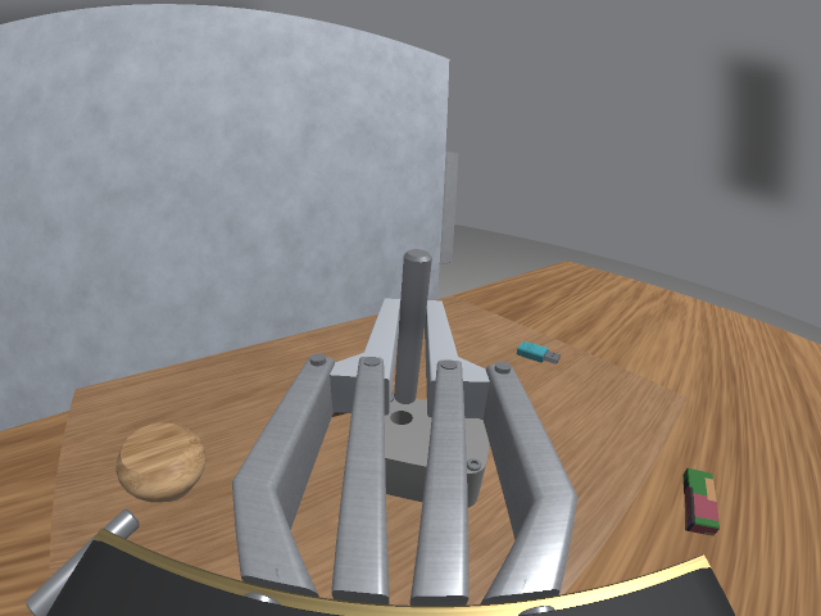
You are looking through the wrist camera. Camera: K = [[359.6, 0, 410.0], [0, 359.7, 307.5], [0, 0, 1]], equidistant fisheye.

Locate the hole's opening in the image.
(401, 417)
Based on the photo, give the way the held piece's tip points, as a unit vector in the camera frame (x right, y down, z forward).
[-0.08, 0.86, 0.51]
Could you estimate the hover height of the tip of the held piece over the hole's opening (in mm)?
11
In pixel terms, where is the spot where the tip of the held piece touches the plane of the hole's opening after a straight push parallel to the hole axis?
(404, 416)
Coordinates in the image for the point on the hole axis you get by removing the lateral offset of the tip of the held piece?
(402, 399)
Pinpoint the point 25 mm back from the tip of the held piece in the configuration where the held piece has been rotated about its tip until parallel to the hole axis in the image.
(406, 354)
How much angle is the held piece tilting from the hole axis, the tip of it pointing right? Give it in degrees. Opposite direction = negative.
-2
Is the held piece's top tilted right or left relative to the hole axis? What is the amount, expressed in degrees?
2° right
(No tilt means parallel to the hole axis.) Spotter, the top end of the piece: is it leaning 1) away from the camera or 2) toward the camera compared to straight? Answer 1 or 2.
2
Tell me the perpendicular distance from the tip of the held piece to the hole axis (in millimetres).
2
